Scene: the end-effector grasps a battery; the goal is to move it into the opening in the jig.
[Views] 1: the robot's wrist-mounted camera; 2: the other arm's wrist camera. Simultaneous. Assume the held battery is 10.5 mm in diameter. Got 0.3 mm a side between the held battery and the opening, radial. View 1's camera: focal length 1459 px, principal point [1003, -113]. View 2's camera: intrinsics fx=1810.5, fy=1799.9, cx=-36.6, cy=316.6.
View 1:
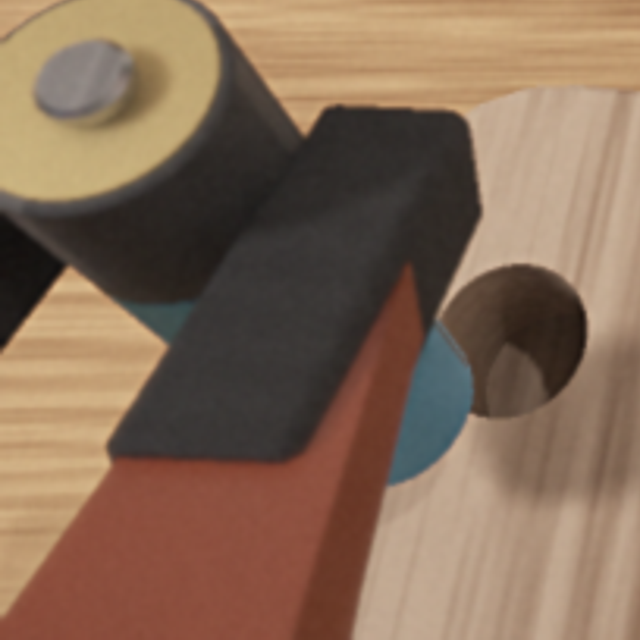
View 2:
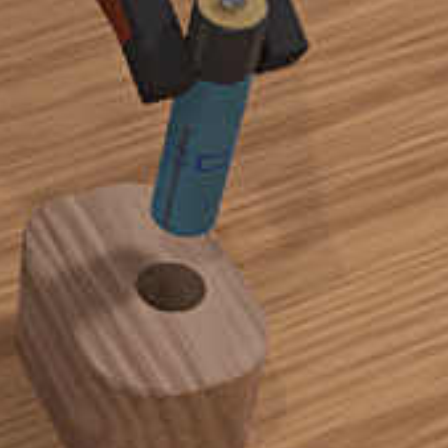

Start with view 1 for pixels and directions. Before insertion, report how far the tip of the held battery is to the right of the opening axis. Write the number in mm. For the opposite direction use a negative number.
-4.6

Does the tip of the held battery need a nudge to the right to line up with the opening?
Yes

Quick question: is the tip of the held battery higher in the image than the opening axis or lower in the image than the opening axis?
Lower

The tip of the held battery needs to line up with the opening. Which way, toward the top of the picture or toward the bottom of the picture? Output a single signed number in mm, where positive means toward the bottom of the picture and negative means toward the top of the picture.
-6.2

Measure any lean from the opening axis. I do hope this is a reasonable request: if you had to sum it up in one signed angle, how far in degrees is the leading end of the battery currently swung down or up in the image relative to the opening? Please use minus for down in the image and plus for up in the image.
-5.6°

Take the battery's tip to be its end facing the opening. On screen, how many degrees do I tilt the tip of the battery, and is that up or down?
5.6°, up

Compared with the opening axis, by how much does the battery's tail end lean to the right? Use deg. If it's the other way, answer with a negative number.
+0.6
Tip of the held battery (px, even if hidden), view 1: [390, 405]
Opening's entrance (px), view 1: [510, 339]
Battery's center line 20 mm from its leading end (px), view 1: [288, 297]
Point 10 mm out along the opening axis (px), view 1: [475, 304]
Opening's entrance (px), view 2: [171, 287]
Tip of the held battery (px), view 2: [183, 213]
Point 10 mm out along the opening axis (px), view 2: [178, 241]
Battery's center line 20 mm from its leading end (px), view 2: [203, 124]
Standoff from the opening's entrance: 8.7 mm
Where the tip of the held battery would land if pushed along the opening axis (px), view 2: [177, 252]
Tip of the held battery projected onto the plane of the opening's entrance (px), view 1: [428, 429]
